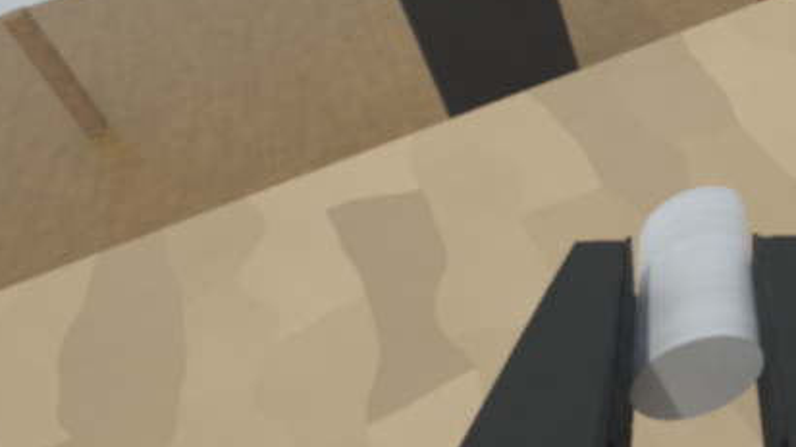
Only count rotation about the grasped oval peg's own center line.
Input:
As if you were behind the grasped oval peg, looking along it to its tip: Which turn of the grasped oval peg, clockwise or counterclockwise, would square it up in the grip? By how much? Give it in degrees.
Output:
clockwise, 30.2°

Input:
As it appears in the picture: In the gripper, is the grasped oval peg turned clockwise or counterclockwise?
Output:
counterclockwise

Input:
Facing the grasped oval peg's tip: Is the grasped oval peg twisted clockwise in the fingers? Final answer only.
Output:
yes
